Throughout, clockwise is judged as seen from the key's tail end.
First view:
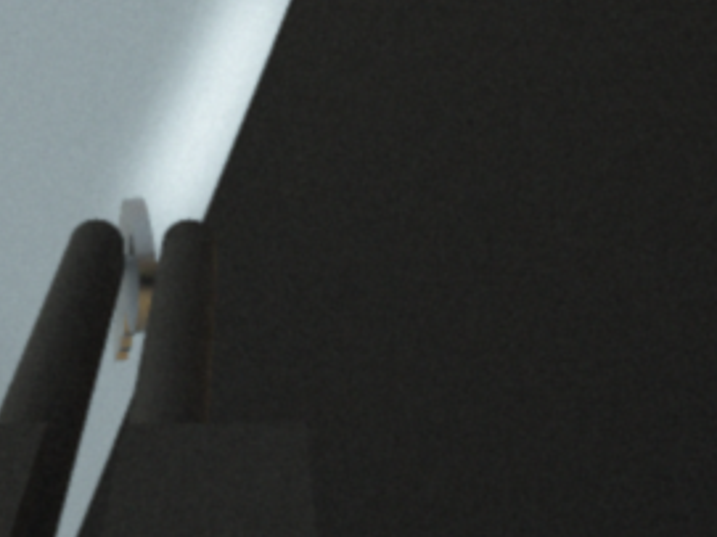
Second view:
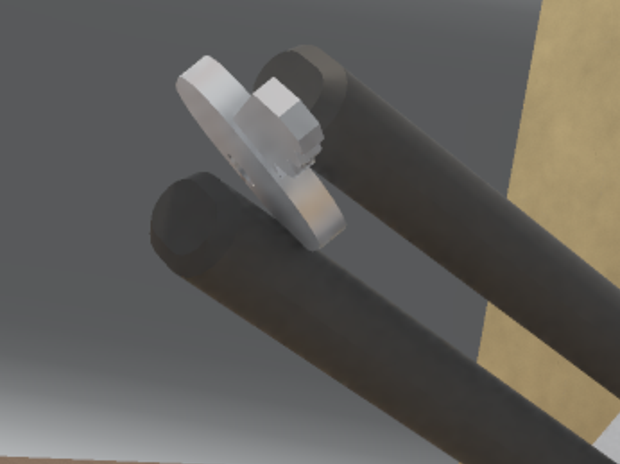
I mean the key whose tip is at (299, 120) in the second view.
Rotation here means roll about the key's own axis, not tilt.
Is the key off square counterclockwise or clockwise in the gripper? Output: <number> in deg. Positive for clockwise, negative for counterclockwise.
-12
